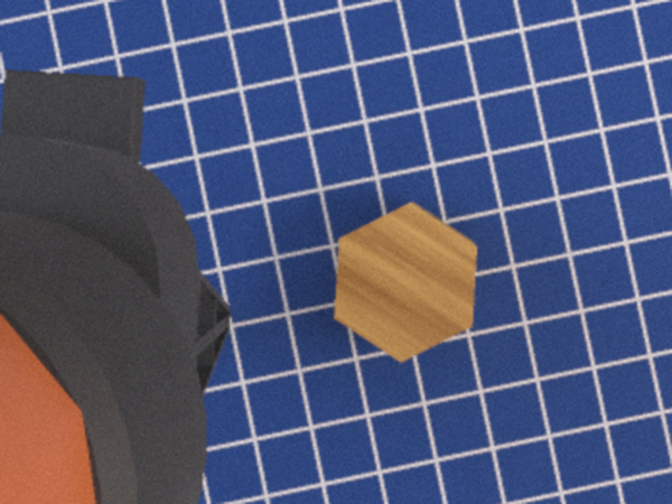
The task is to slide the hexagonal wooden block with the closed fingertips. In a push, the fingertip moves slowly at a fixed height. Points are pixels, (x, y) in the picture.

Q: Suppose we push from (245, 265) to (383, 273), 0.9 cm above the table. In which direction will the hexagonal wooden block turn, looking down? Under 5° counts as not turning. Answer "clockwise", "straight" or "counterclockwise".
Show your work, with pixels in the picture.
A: In the picture, it goes mostly right.
The center of mass is at (407, 277).
The push's line passes through the center of mass.
Pushing right, through the center of mass, slides it with almost no turn.
Answer: straight
